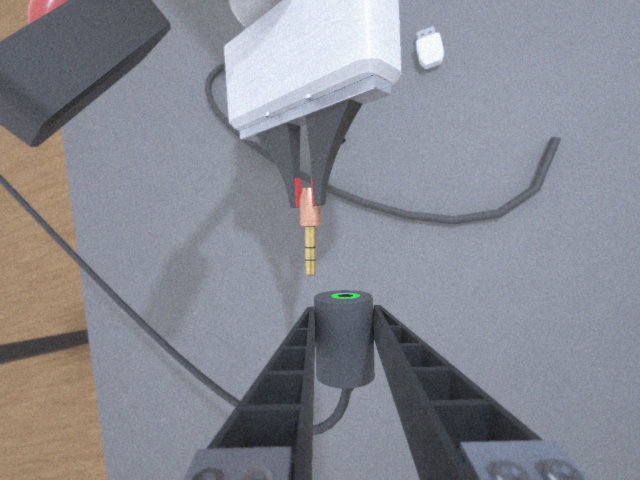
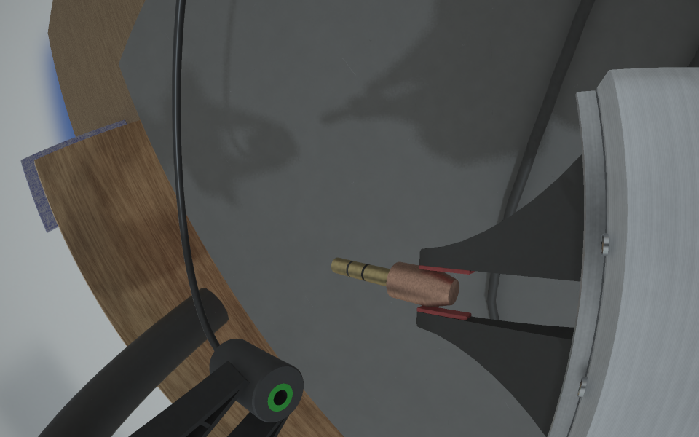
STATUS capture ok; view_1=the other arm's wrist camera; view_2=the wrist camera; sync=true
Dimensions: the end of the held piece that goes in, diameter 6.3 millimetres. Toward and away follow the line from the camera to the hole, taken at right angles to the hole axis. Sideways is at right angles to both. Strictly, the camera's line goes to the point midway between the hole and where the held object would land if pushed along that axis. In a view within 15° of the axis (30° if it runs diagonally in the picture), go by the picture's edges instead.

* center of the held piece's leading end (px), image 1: [310, 275]
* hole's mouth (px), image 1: [345, 295]
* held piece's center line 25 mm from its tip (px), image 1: [310, 233]
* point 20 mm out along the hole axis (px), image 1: [344, 249]
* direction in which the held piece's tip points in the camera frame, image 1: [0.01, 0.99, 0.10]
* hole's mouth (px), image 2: [280, 397]
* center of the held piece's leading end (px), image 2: [335, 264]
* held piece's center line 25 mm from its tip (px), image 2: [385, 277]
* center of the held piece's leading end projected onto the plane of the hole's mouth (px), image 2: [332, 264]
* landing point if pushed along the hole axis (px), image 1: [310, 278]
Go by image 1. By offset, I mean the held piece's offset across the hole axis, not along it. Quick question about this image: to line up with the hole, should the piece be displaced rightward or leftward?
It should be displaced rightward.
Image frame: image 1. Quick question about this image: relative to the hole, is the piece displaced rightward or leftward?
It's displaced leftward.
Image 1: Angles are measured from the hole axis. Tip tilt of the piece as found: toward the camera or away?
As found, the tip is tilted 4° away from the camera.
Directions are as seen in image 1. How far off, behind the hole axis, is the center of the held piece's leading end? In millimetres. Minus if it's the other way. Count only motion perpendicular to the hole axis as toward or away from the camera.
55.0
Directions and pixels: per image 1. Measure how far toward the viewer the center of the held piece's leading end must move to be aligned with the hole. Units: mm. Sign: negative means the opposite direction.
55.0
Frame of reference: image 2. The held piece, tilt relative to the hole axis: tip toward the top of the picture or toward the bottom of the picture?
up
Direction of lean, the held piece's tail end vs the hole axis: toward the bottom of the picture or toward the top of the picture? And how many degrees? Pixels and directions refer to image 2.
4 deg down
